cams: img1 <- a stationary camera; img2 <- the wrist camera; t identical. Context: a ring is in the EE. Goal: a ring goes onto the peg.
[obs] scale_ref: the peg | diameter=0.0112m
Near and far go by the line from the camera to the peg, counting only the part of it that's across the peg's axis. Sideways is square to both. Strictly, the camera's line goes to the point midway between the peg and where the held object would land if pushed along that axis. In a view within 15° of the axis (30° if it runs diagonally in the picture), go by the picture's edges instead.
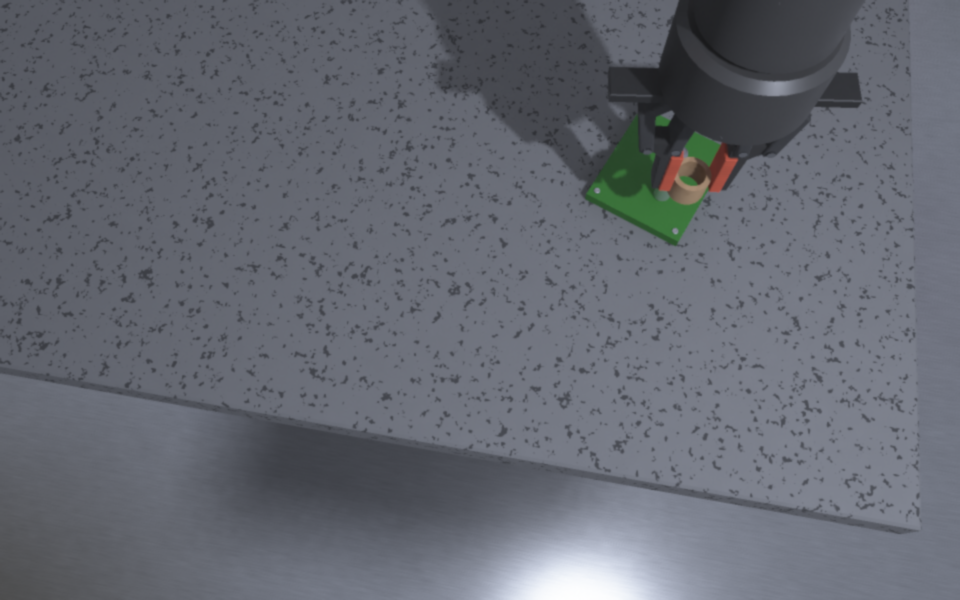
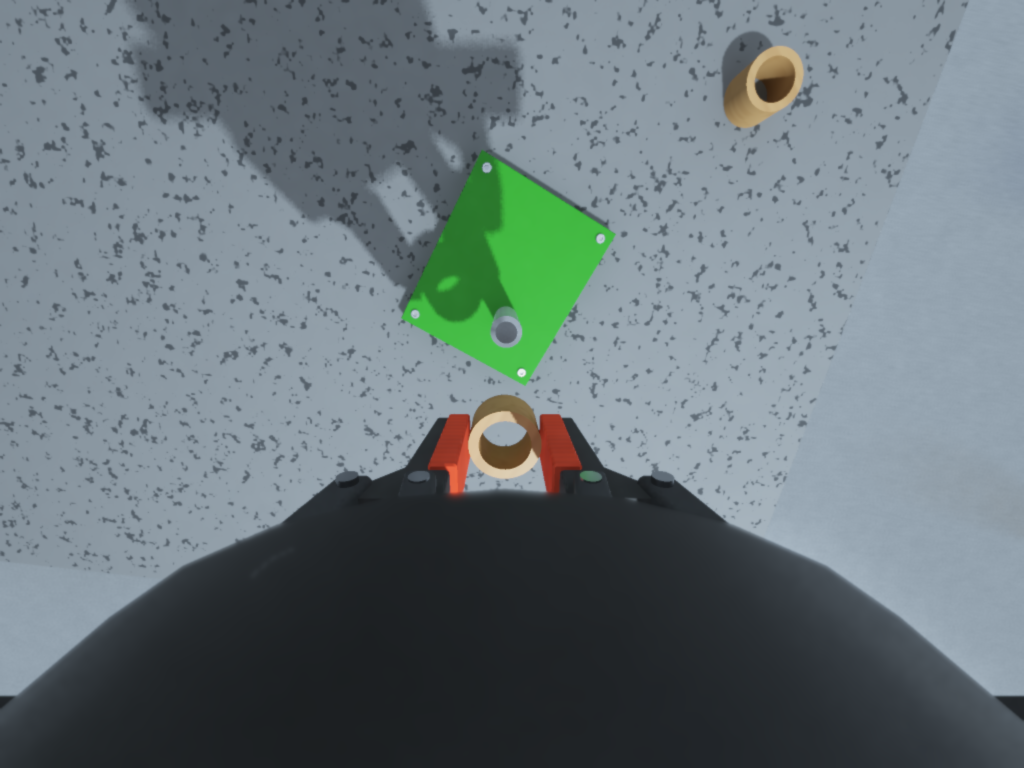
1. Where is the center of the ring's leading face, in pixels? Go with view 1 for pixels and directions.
[684, 188]
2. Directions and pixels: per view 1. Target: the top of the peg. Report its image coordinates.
[679, 151]
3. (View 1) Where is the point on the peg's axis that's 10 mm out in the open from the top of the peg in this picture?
[683, 142]
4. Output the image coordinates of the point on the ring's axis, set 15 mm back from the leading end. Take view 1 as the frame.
[691, 175]
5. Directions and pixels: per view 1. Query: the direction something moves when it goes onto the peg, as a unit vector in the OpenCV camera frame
[0.01, 0.36, 0.93]
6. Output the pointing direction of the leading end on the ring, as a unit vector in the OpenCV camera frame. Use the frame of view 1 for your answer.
[0.00, 0.35, 0.94]
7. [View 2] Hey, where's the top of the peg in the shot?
[506, 332]
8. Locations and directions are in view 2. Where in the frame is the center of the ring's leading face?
[504, 424]
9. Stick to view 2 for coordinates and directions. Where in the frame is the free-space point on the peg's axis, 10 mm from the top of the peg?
[506, 336]
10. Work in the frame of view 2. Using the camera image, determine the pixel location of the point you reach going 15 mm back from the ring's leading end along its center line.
[504, 442]
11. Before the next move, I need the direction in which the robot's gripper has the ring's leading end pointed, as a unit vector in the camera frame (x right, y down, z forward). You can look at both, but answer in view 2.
[-0.01, -0.28, 0.96]
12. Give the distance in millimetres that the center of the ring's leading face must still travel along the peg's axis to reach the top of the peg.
8.6 mm
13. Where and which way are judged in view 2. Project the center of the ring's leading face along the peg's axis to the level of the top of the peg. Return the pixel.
[504, 416]
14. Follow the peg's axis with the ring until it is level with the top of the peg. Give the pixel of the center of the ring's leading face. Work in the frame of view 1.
[681, 194]
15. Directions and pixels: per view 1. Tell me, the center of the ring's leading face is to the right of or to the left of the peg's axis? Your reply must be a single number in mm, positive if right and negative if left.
11.8
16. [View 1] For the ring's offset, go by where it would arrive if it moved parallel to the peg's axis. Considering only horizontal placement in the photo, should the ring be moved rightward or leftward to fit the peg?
It should be moved leftward.
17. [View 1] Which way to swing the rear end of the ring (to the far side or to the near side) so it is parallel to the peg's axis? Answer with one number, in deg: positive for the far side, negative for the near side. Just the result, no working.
0
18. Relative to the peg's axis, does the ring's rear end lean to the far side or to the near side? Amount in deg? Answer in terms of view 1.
0°
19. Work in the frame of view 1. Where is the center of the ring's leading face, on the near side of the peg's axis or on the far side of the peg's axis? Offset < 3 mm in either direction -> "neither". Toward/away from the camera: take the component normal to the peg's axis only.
near side
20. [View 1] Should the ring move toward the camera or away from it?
away
